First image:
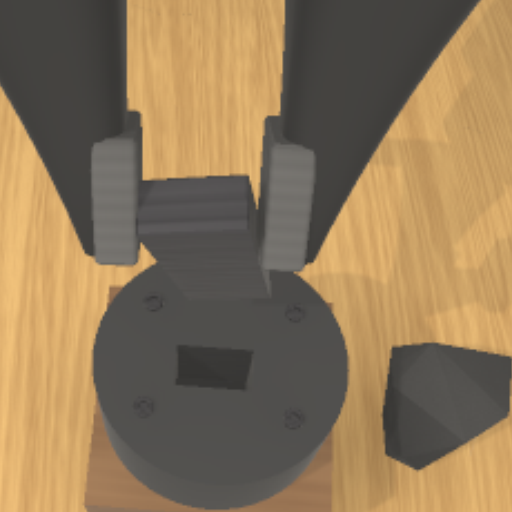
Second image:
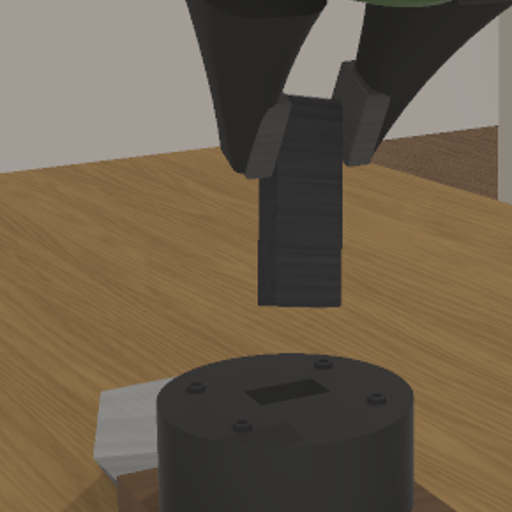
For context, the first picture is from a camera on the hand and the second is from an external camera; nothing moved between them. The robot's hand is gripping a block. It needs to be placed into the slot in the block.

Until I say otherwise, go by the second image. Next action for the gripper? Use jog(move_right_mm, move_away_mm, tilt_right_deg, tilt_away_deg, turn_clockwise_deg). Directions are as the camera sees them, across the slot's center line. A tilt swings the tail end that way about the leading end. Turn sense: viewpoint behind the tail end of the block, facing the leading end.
jog(-3.0, 9.1, -1, -19, 2)

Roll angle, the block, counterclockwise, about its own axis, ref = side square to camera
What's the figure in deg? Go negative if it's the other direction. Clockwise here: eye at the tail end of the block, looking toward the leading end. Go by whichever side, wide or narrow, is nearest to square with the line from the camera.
28.4

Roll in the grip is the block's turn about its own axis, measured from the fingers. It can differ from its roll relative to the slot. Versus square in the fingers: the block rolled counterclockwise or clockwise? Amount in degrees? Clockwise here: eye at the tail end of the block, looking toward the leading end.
1.5 degrees counterclockwise
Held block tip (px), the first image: x=229, y=278
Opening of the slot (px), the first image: x=214, y=367
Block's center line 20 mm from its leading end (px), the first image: x=215, y=250
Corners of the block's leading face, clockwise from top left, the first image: x=189, y=258, x=269, y=256, x=270, y=298, x=189, y=300
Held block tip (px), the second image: x=299, y=306
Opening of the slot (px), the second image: x=287, y=391
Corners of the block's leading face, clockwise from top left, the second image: x=257, y=306, x=275, y=304, x=341, y=306, x=322, y=308
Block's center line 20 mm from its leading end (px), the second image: x=300, y=211
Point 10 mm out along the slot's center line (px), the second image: x=286, y=347
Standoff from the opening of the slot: 22 mm
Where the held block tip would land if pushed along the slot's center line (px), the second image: x=301, y=406
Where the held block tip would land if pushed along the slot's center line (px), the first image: x=222, y=328
